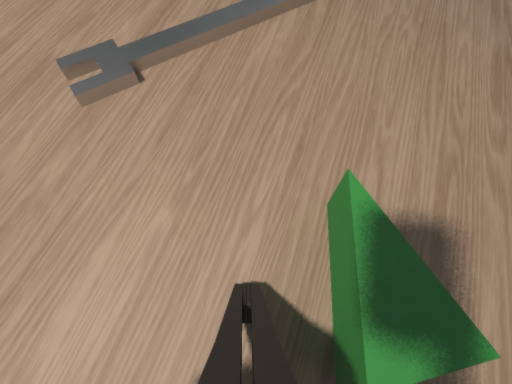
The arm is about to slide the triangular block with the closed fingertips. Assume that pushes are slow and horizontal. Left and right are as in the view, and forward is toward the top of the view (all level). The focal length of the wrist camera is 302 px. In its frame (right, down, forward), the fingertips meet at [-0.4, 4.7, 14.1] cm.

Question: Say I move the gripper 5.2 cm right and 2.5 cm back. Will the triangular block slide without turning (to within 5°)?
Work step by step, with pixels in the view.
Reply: The push goes from [246, 291] to [366, 350].
In the view, it goes mostly right.
The center of mass is at [379, 299]. Projected to the push's height, it's at [367, 303].
The push's line passes below the center of mass.
Pushing right, below the center of mass, turns it counterclockwise.
Answer: No.

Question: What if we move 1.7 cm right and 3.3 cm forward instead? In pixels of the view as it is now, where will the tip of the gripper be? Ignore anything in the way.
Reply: [279, 225]

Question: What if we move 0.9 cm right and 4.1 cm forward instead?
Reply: [264, 210]
